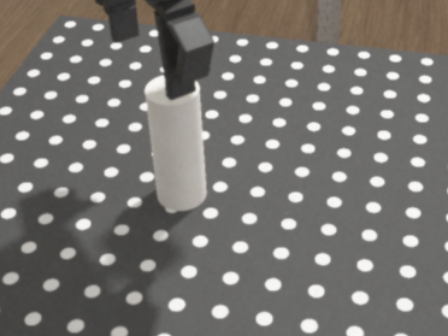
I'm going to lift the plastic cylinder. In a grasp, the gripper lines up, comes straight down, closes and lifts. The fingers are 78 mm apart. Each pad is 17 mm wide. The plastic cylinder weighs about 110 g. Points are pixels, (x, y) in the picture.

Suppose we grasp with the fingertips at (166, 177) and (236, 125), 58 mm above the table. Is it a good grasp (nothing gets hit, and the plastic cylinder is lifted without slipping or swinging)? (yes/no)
no
